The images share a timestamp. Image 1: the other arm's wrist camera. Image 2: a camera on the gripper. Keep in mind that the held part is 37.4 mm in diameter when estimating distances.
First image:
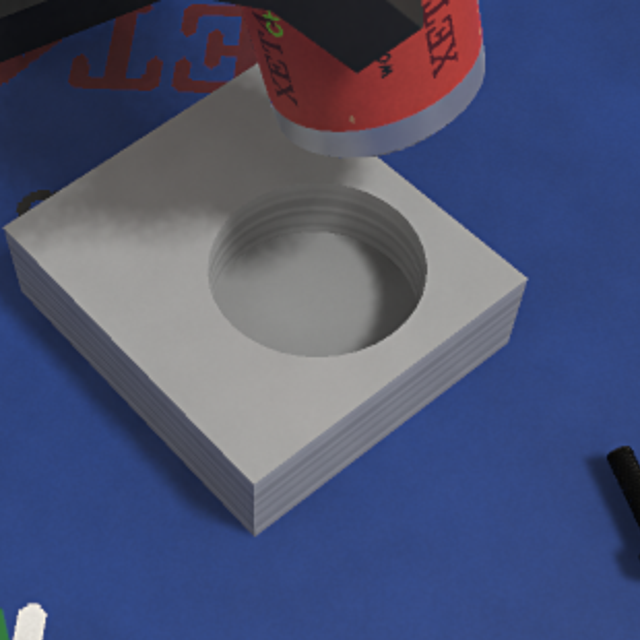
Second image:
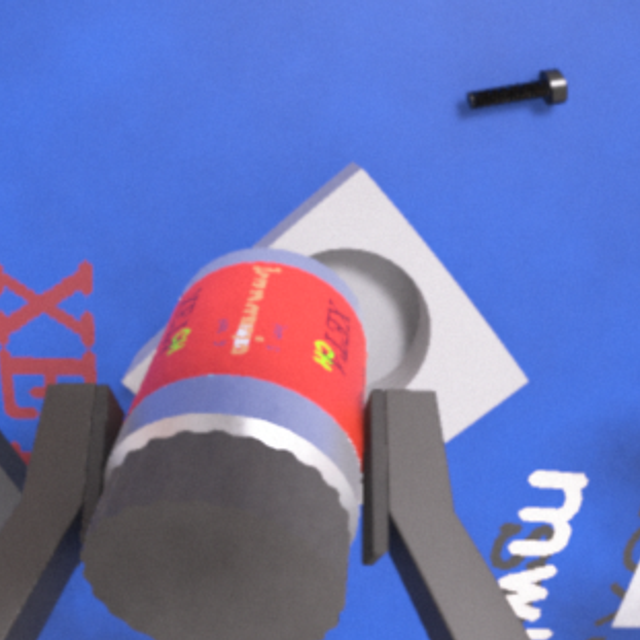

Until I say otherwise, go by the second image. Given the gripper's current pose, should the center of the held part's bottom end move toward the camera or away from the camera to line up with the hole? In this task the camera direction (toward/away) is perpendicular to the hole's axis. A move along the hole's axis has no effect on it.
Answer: away
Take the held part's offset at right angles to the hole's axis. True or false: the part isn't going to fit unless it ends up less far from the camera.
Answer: False
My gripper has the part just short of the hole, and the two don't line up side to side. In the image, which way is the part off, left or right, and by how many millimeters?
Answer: Left, 15.5 mm
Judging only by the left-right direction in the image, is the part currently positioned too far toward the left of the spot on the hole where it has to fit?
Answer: Yes
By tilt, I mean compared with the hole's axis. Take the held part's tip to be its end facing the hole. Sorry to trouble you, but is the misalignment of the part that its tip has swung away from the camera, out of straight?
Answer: No
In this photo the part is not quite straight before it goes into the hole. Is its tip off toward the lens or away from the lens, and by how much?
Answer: Toward the lens, 13.9°
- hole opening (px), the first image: (316, 266)
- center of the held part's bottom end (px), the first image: (379, 93)
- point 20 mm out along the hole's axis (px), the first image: (320, 195)
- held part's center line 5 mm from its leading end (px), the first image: (374, 70)
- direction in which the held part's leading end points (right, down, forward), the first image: [0.32, 0.56, 0.77]
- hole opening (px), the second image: (344, 333)
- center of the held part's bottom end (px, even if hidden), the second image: (271, 328)
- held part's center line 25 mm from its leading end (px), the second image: (252, 409)
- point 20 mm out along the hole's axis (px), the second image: (353, 363)
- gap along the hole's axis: 27.3 mm
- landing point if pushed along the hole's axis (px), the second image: (272, 292)
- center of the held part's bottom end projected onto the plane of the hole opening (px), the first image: (367, 197)
